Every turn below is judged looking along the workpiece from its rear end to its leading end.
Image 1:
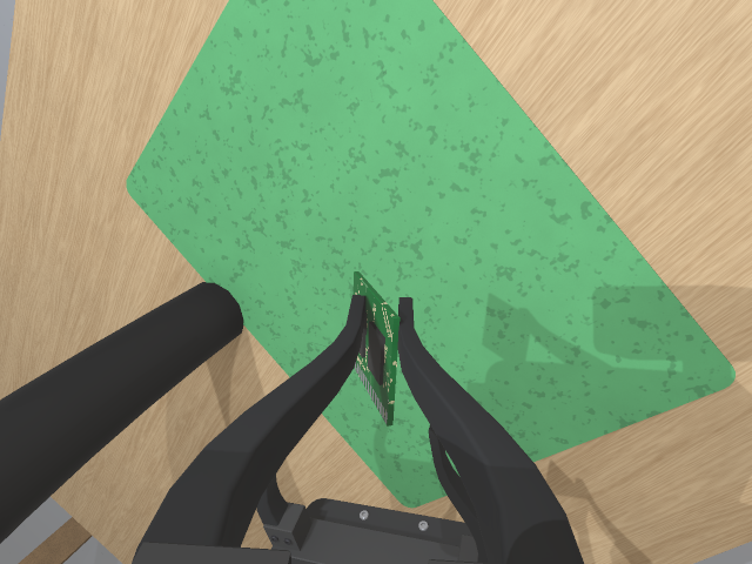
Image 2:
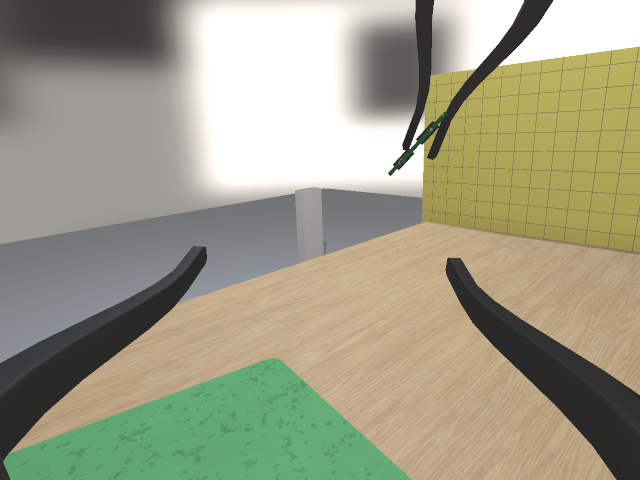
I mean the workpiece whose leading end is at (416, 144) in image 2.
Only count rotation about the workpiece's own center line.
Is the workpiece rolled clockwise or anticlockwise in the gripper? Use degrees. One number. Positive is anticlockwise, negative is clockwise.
23
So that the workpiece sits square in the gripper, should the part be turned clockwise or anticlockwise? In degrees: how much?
23° clockwise
